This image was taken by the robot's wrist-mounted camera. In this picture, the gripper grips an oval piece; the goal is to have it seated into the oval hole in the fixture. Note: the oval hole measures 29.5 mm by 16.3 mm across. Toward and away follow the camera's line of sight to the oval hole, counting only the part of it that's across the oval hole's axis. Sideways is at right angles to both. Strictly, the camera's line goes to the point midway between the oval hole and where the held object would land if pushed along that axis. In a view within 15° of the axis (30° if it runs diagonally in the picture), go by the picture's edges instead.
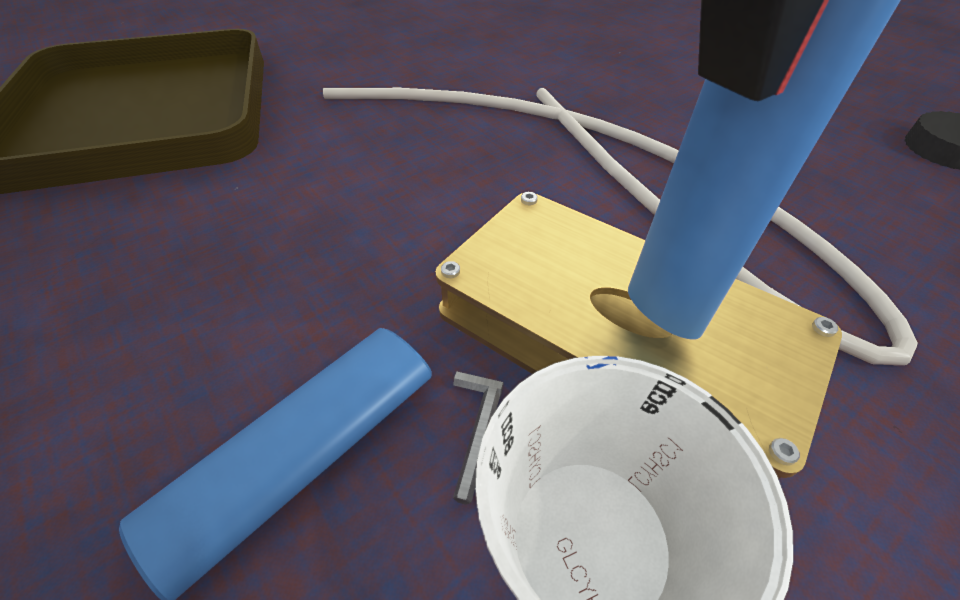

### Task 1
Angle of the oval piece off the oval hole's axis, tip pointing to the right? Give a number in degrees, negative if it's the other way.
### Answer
0
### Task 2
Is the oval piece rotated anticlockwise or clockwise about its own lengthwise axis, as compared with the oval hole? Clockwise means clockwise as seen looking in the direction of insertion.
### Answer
clockwise
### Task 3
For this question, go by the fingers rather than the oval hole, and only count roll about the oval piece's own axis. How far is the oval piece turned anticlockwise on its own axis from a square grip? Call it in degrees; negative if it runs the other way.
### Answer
0
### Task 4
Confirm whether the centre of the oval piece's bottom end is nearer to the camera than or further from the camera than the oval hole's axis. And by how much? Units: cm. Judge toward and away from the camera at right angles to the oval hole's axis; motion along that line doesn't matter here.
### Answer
nearer, 0.06 cm
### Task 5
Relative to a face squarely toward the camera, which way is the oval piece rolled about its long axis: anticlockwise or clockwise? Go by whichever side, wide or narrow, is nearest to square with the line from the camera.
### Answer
clockwise
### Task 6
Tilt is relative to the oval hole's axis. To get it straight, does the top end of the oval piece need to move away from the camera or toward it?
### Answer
Toward
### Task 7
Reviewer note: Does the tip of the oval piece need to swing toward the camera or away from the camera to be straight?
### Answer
The tip needs to swing 3° away from the camera.
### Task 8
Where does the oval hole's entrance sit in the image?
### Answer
(631, 311)
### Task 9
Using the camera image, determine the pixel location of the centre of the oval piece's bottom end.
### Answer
(662, 311)
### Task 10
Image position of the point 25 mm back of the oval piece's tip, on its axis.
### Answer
(691, 251)
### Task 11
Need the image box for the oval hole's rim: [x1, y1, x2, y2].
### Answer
[590, 287, 674, 337]
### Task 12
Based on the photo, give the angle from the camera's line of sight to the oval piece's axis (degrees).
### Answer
48 degrees
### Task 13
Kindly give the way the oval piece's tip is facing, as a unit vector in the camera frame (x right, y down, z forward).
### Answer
[-0.04, 0.69, 0.72]
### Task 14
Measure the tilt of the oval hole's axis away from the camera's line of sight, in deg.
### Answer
43 degrees
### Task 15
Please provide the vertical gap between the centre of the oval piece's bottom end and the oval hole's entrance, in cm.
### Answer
0.59 cm
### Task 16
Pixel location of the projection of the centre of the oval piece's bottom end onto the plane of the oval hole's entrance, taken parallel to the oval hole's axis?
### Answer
(657, 323)
